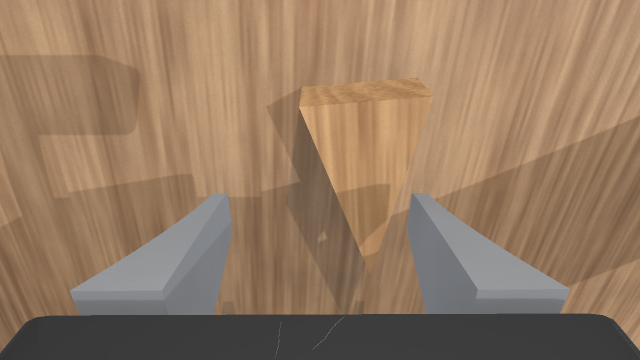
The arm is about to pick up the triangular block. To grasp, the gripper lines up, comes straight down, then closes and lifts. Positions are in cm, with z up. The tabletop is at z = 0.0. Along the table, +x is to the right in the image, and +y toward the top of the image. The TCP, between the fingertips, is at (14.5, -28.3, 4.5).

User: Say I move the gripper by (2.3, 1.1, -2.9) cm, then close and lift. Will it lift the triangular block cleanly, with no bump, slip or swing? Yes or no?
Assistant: Yes

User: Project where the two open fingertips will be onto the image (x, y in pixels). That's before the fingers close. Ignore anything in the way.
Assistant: (291, 154) and (450, 154)

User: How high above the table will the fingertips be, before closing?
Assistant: 1.6 cm

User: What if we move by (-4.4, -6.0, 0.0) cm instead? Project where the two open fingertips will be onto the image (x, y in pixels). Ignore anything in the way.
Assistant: (150, 317) and (301, 316)

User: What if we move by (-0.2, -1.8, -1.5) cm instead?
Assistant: (236, 225) and (392, 225)

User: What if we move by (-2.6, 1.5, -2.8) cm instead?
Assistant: (179, 148) and (341, 147)

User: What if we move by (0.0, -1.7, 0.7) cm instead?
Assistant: (231, 258) and (408, 257)
